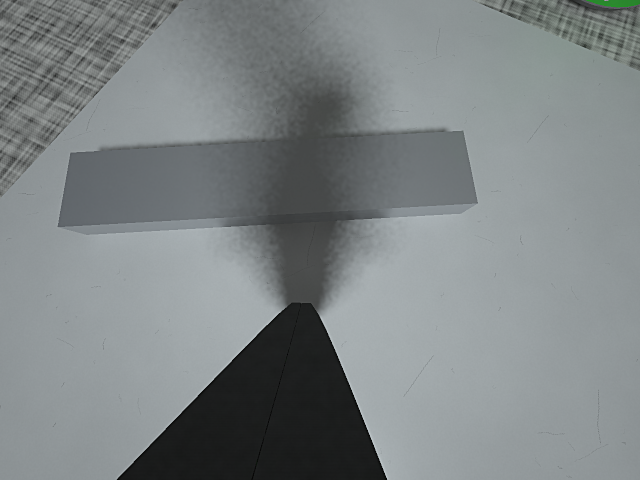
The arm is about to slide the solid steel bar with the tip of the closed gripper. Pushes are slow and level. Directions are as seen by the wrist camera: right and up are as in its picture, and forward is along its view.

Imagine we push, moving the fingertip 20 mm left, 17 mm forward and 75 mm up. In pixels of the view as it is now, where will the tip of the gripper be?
[267, 171]

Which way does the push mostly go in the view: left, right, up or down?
up

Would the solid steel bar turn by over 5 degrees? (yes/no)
no
